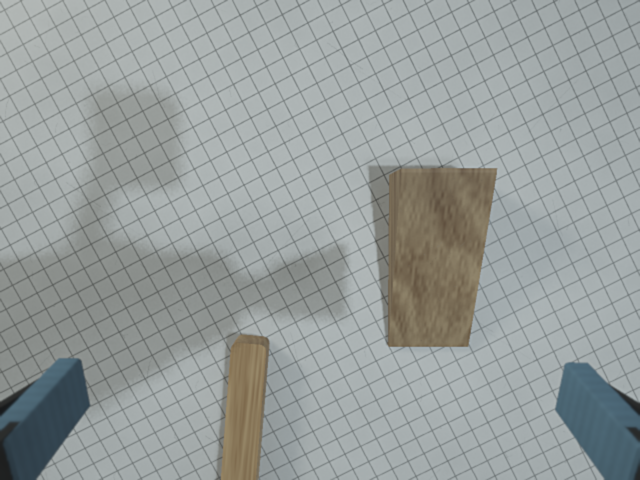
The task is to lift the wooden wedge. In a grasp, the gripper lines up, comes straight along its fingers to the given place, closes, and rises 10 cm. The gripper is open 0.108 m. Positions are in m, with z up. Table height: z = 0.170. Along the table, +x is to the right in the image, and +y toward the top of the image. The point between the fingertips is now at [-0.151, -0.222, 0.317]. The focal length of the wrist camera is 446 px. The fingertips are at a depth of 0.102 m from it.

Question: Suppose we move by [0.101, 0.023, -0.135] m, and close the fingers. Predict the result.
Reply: A finger hits the wooden wedge on the way in.

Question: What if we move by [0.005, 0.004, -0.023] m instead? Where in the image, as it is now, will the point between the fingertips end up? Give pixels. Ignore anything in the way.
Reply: [338, 337]

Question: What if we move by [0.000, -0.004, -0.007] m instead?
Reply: [322, 388]

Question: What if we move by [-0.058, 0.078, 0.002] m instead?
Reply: [49, 33]

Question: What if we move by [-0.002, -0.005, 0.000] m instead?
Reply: [313, 405]
